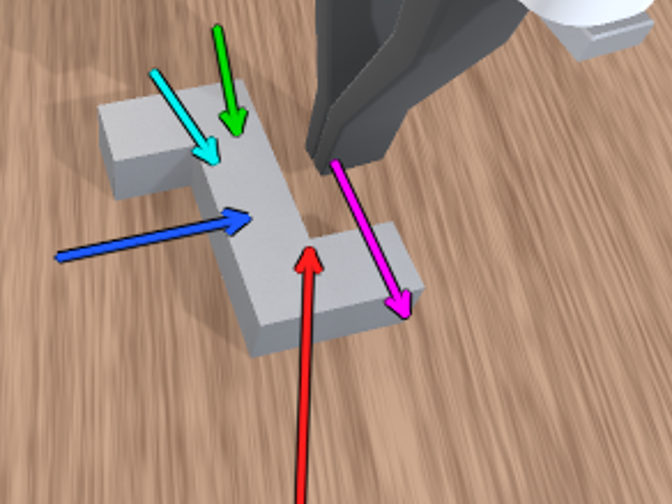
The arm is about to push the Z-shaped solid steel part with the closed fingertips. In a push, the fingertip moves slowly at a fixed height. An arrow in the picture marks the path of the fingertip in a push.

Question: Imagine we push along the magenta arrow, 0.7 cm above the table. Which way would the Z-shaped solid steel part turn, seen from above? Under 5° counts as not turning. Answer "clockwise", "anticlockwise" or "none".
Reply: clockwise
